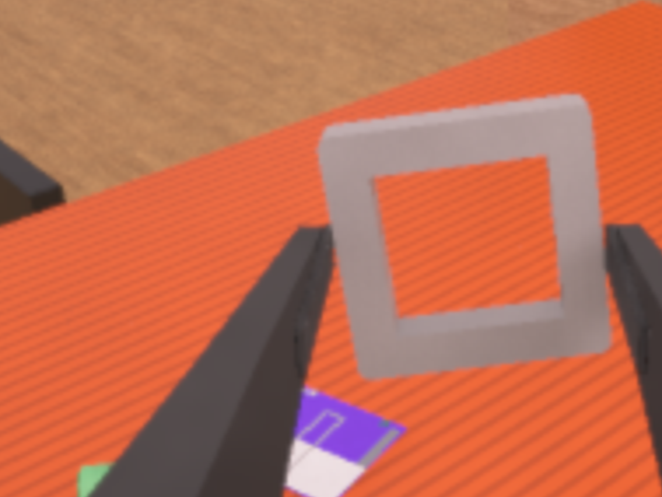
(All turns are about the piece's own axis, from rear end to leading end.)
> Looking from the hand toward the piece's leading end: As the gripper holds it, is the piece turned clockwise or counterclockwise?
counterclockwise
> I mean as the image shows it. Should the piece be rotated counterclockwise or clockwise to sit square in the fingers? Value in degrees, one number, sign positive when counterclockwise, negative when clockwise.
-7
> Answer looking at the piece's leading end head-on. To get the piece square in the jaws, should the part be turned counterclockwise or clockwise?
counterclockwise
